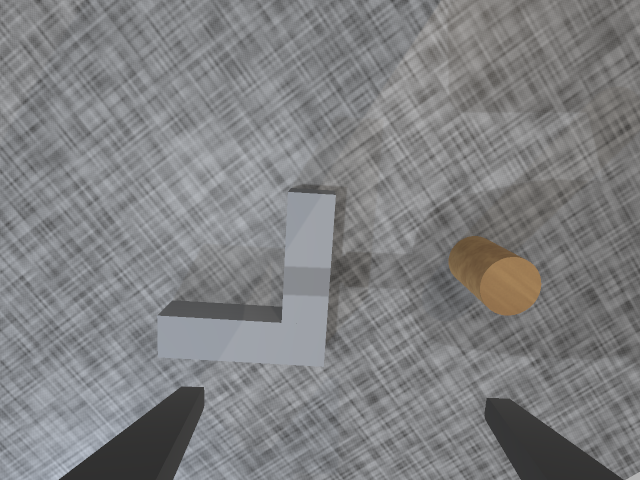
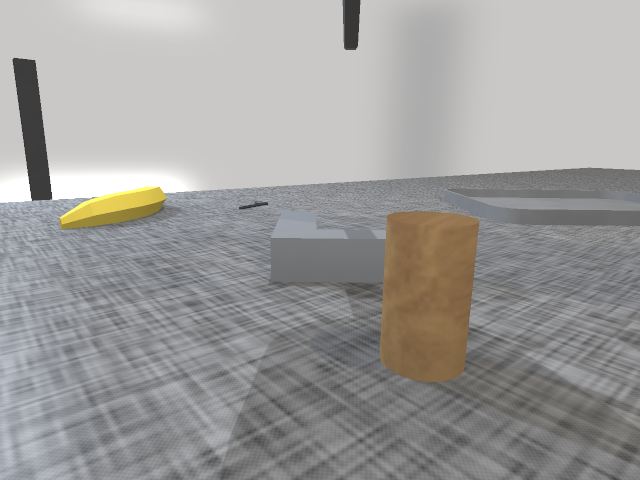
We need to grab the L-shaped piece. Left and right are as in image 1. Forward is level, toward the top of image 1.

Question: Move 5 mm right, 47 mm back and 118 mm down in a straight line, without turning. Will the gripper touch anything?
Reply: Yes.
